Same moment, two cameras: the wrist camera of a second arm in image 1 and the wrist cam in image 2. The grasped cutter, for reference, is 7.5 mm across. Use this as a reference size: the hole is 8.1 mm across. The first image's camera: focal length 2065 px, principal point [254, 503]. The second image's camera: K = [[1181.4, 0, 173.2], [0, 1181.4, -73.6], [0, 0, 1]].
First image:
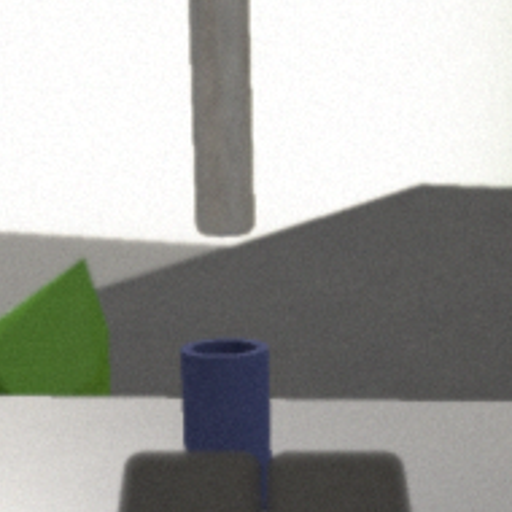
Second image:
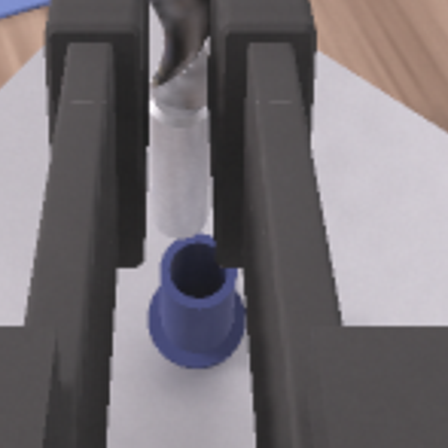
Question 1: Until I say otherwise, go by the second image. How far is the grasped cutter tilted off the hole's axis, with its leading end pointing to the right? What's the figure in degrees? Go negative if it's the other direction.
0
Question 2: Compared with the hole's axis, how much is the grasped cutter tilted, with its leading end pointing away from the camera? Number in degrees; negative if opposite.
0
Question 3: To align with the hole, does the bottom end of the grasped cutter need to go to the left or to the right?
right
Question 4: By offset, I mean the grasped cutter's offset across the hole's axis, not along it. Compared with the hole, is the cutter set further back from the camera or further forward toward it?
Further back
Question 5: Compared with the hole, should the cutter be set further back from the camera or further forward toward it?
Further forward
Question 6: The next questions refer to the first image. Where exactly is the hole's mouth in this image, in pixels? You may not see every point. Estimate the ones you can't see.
[224, 347]
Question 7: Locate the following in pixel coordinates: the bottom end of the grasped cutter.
[225, 233]
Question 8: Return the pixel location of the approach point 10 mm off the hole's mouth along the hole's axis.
[221, 267]
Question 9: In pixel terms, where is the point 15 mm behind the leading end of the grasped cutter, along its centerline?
[222, 110]
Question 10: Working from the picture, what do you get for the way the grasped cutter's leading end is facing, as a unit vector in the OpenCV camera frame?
[0.03, 0.96, 0.28]
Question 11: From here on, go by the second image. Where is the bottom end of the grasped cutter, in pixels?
[179, 214]
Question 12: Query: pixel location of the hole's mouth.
[198, 270]
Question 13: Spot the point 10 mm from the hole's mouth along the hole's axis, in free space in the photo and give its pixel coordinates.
[199, 240]
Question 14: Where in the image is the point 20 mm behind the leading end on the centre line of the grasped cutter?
[179, 142]
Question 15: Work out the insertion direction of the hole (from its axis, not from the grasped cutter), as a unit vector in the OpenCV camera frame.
[0.00, 0.62, 0.79]
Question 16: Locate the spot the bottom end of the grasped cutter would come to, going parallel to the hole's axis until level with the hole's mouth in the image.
[179, 255]
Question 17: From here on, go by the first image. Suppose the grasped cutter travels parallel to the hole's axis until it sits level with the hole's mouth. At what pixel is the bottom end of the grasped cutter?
[229, 341]
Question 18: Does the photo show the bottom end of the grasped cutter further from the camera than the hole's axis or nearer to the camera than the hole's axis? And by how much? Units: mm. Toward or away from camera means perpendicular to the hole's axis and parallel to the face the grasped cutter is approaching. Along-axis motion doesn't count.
3.4 mm further
